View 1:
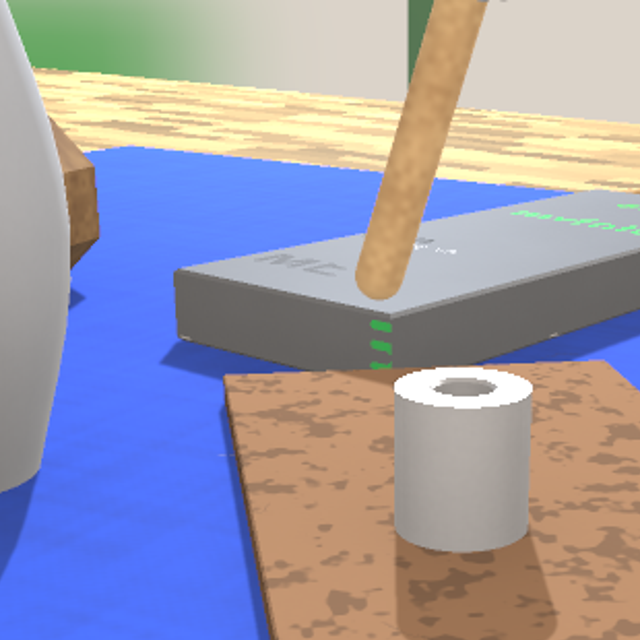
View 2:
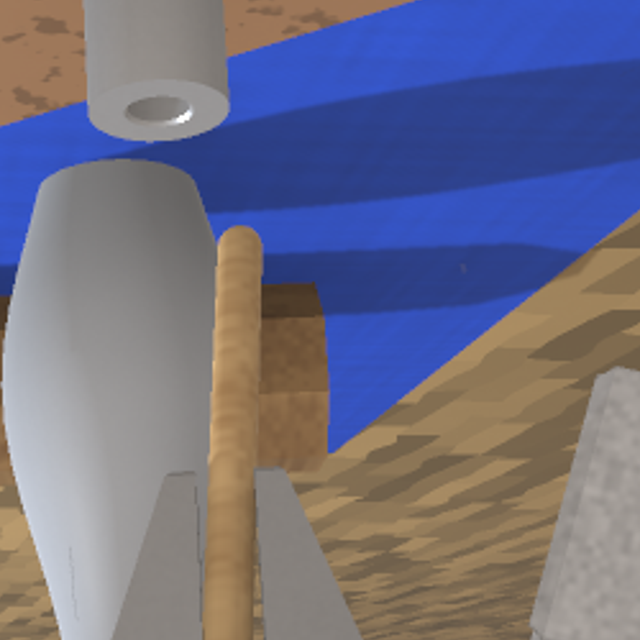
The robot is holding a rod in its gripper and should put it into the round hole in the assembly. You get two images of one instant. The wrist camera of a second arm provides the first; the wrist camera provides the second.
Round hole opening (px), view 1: (463, 386)
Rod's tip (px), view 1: (372, 298)
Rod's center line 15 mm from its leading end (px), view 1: (418, 144)
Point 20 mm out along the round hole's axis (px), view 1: (465, 188)
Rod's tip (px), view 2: (240, 230)
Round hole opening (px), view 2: (158, 111)
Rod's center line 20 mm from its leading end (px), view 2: (235, 399)
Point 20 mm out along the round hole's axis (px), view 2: (168, 304)
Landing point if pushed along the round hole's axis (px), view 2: (234, 136)
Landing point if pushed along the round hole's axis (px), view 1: (373, 401)

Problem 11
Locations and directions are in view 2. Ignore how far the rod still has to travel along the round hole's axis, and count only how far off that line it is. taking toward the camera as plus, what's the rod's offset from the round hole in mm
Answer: -7.0 mm

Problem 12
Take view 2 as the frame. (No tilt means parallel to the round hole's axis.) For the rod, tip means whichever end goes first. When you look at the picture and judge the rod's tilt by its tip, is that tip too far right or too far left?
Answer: The tip is too far right.

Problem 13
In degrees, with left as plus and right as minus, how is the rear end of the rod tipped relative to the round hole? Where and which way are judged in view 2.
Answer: +5°

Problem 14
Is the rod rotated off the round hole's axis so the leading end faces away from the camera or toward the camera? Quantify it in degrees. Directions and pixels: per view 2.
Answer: 16° away

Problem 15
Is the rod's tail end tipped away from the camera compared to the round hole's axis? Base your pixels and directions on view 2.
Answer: No
